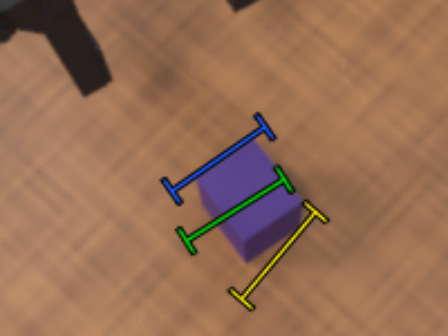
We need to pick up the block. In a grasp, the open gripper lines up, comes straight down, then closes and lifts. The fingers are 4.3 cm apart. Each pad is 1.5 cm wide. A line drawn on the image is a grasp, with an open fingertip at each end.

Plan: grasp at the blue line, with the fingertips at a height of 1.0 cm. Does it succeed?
No.
